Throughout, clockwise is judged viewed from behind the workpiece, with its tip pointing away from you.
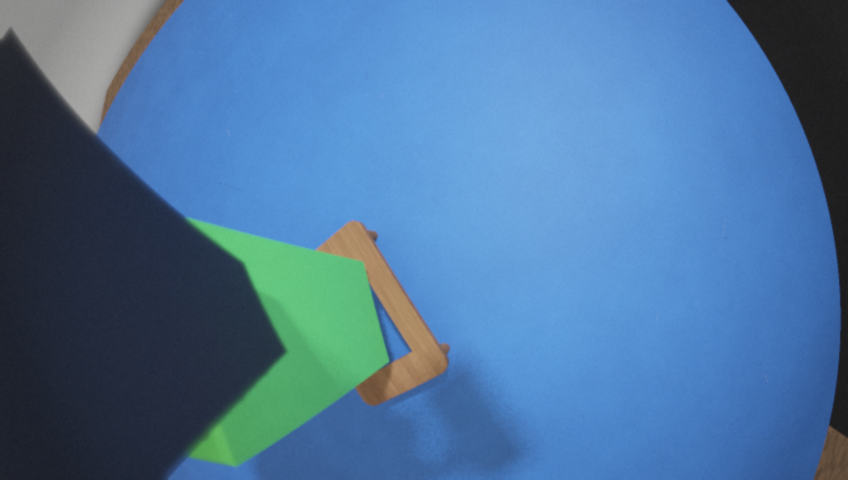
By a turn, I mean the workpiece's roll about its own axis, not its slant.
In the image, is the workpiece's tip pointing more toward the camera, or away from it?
Away

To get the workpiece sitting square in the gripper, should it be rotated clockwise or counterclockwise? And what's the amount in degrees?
Counterclockwise, 17°
